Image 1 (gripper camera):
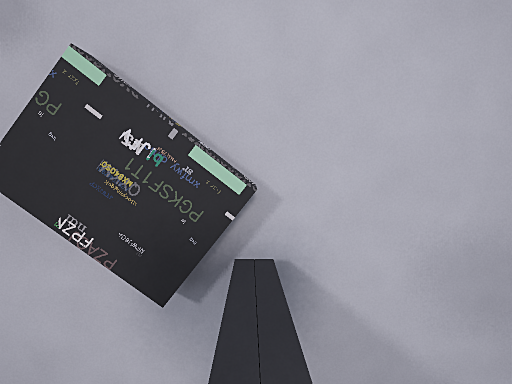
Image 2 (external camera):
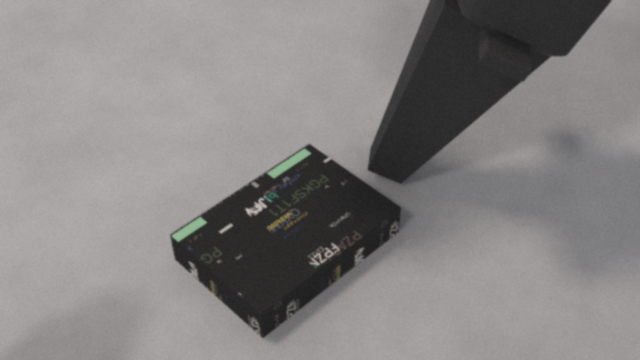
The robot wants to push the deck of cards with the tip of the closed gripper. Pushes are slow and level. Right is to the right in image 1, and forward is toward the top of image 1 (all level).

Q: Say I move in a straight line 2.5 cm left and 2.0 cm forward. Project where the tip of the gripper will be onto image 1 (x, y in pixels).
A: [191, 225]

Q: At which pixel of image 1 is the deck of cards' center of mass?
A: [126, 180]

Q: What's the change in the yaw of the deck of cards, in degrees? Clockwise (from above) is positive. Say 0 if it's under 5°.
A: 0

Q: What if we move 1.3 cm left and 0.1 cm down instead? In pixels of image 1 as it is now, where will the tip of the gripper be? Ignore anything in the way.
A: [222, 272]

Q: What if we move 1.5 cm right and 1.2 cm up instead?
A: [292, 283]
